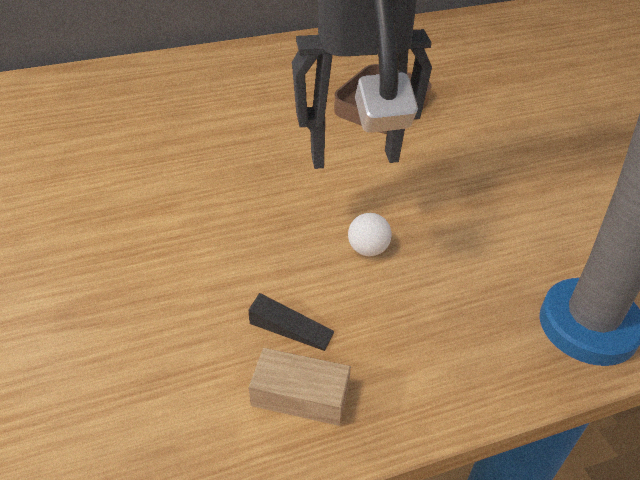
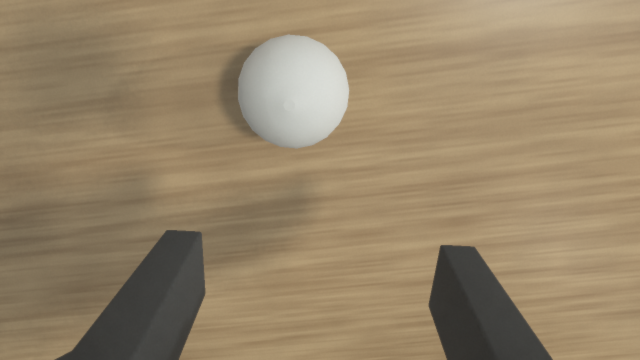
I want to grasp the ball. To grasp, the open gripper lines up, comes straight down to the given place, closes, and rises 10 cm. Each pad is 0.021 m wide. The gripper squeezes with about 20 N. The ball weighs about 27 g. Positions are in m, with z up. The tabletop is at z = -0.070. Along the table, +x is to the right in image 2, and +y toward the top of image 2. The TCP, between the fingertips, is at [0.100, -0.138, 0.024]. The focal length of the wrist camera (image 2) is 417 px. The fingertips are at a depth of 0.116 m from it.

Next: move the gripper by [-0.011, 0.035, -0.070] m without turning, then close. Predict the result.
It's held firmly, and lifts cleanly.

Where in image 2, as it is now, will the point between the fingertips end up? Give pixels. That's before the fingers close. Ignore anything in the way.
[294, 93]

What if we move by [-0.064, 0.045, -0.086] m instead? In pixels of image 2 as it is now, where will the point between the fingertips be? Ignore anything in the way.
[170, 63]

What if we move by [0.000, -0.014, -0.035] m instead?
[320, 246]

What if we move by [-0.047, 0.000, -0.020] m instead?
[175, 233]

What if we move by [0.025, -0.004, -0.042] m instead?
[388, 212]

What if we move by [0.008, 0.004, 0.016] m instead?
[350, 299]

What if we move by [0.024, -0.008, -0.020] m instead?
[392, 255]

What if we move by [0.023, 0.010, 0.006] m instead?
[410, 251]
